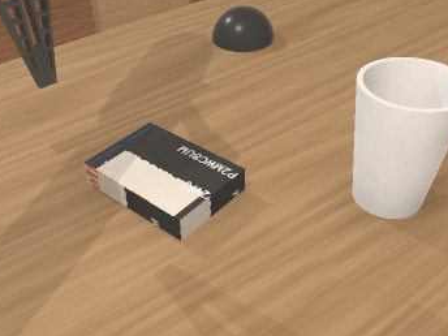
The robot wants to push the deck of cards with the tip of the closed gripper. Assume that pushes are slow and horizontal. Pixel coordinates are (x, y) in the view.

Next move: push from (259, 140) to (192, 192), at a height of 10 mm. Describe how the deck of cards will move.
It slides, and turns clockwise by about 35° (seen from above).
